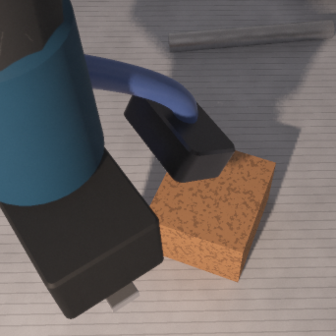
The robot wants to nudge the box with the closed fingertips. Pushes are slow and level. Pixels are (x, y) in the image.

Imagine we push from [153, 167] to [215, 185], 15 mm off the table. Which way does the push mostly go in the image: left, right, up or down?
right

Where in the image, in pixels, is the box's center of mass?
[211, 207]

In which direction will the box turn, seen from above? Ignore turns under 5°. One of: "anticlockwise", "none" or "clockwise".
clockwise
